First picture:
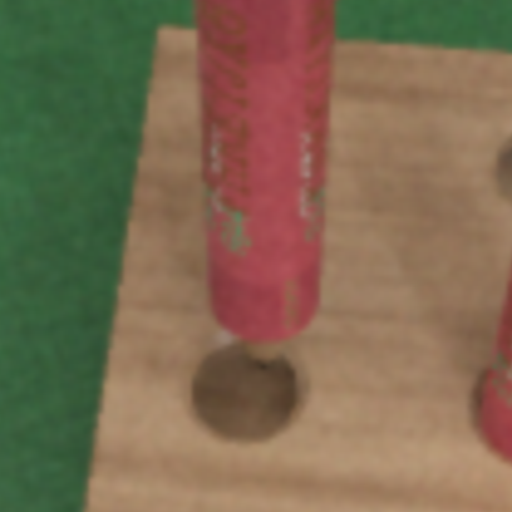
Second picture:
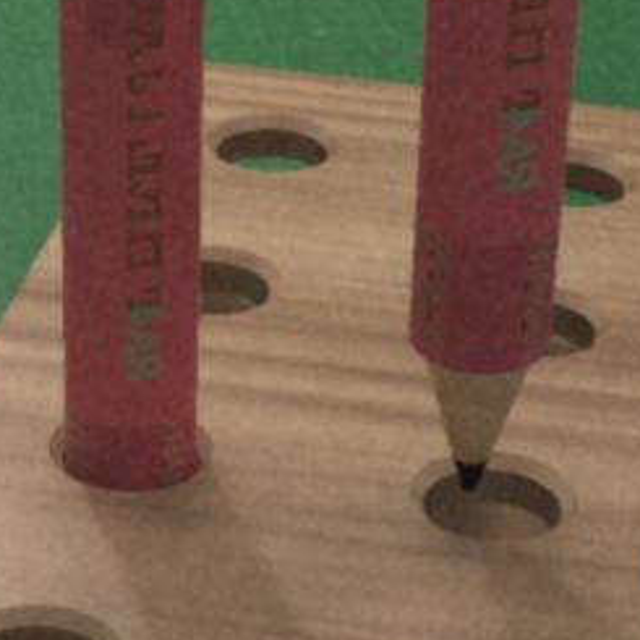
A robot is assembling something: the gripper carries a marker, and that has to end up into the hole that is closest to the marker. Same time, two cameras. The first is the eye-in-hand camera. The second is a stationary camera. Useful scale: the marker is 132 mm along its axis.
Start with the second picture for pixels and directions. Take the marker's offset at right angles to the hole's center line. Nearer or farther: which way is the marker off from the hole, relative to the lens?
Nearer
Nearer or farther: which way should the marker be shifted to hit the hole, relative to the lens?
Farther
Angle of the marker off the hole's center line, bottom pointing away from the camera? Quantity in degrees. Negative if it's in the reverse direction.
2
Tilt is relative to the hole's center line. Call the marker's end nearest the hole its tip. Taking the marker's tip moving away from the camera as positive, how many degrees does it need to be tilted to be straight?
-2°
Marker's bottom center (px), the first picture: [264, 364]
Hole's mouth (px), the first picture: [244, 385]
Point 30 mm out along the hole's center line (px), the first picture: [239, 275]
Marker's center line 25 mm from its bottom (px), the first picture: [264, 265]
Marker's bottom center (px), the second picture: [468, 488]
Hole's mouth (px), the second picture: [493, 495]
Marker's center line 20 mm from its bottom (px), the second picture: [480, 320]
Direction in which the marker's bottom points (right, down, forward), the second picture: [-0.02, 0.81, 0.58]
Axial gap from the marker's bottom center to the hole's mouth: 1.9 mm
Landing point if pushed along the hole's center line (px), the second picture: [467, 504]
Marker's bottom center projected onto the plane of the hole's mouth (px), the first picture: [264, 370]
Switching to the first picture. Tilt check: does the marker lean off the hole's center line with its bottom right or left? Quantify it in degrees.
1° left
